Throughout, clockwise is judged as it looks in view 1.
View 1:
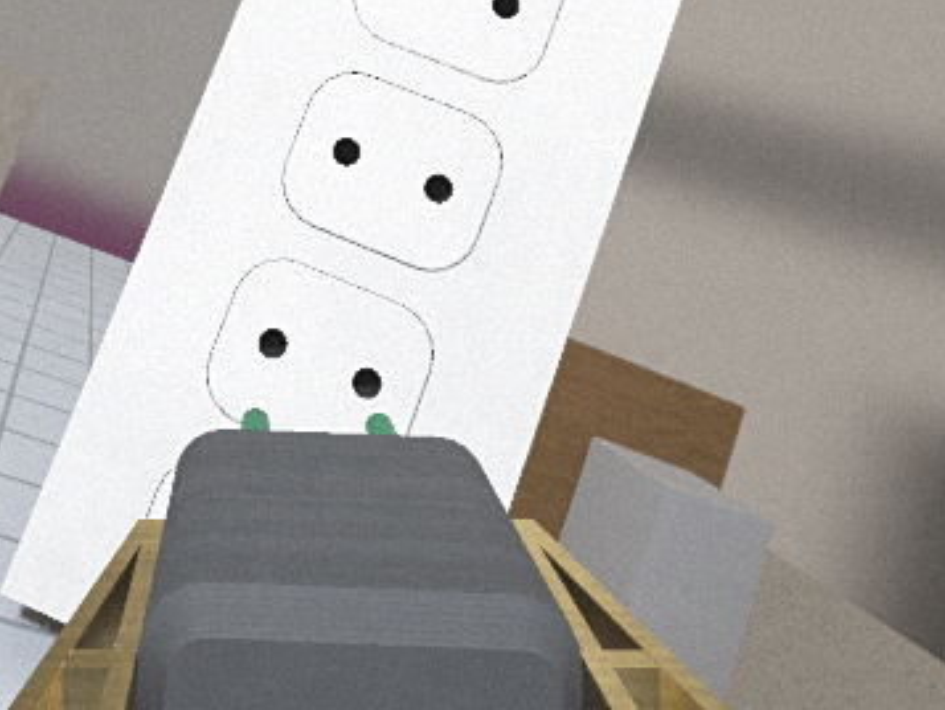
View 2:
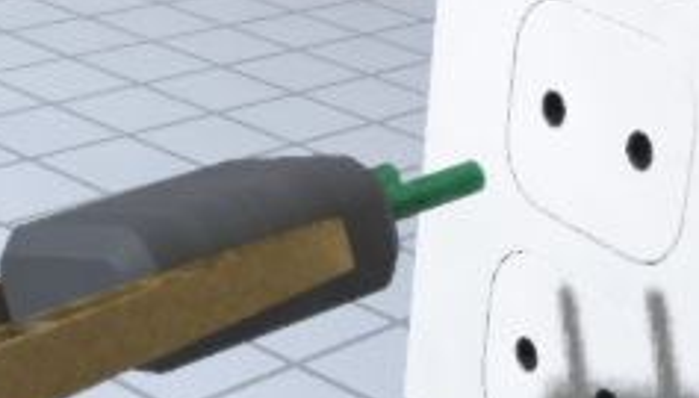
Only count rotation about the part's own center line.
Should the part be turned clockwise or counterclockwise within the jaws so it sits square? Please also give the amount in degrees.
2 degrees counterclockwise
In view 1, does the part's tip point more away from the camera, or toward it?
away
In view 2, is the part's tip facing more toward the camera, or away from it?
away
